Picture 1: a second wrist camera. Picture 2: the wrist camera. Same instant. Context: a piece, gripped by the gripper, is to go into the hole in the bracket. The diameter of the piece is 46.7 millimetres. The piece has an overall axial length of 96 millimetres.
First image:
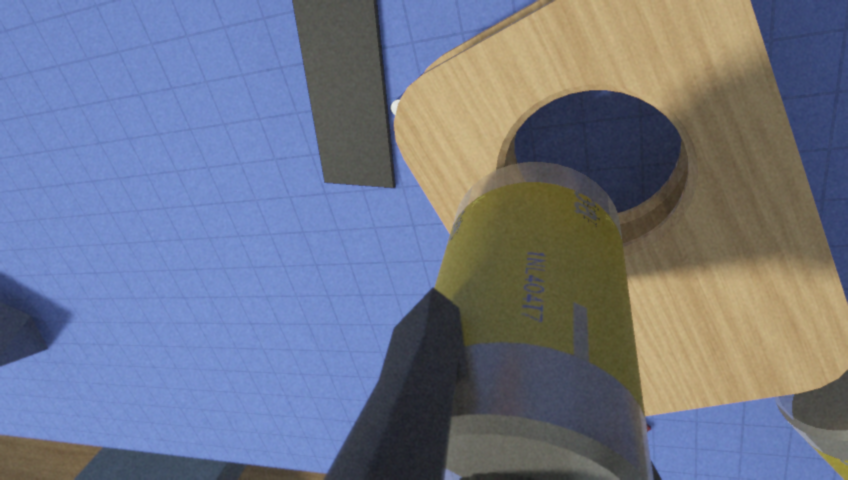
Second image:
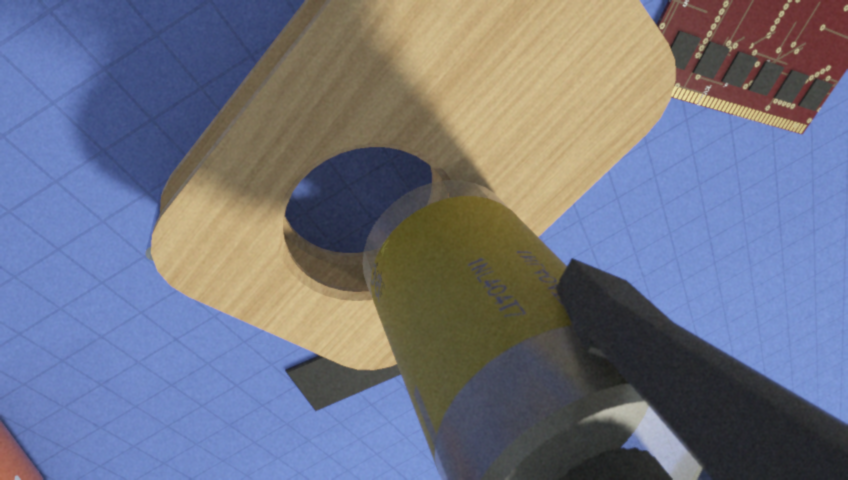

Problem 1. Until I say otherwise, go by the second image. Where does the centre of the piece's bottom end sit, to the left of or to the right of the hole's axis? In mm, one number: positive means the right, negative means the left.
15

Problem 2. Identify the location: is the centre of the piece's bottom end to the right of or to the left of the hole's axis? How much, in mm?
15 mm right

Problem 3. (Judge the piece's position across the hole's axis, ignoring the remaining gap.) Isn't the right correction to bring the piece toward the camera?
Yes

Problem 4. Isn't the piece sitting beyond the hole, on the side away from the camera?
Yes

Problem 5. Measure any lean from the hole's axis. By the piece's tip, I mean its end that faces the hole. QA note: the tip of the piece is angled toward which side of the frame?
Left

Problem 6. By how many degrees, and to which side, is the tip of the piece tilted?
3° to the left

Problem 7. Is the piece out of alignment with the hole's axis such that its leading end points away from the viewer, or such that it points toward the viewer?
Away

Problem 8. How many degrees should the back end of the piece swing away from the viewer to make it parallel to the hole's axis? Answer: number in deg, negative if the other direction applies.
4

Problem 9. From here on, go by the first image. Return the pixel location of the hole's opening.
(591, 180)

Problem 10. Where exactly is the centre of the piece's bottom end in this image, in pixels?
(534, 230)

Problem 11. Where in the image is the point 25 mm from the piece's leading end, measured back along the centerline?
(530, 286)

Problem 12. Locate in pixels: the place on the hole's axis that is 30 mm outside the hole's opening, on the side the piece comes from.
(586, 237)

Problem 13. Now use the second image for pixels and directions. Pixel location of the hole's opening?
(371, 228)

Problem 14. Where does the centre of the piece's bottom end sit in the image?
(439, 251)

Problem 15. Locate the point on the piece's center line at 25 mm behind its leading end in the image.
(470, 298)

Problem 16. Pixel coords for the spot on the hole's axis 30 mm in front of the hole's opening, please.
(394, 296)

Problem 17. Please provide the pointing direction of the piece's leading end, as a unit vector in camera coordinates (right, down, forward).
[-0.29, -0.47, 0.83]

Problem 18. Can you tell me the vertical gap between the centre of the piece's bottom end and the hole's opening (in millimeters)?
4

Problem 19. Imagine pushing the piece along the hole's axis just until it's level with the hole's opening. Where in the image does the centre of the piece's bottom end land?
(435, 244)

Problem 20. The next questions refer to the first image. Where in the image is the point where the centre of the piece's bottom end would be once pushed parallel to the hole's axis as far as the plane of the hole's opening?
(536, 224)

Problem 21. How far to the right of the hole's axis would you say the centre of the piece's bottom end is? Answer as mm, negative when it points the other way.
-13

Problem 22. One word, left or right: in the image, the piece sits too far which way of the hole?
left
